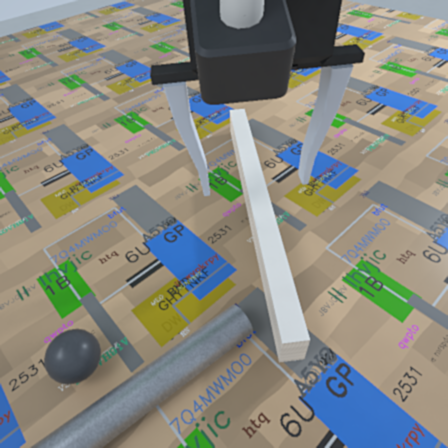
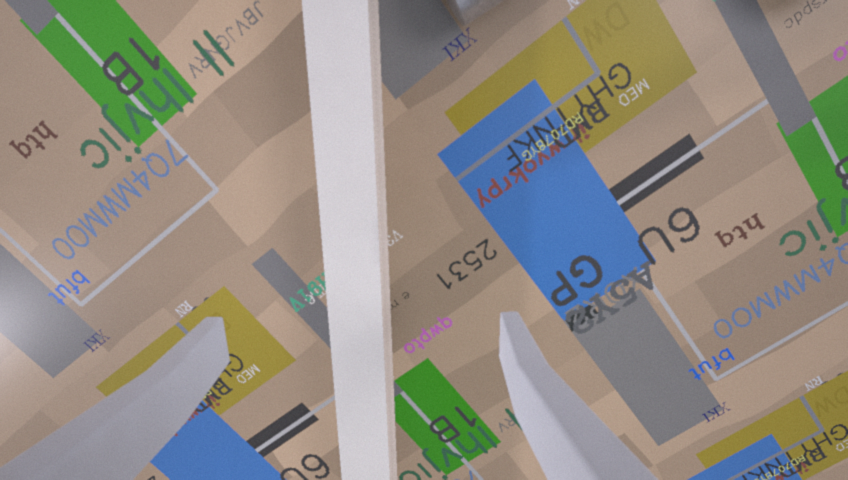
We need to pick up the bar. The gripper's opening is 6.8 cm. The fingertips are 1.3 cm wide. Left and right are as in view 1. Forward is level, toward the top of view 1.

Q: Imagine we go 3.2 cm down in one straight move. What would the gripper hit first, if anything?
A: Nothing
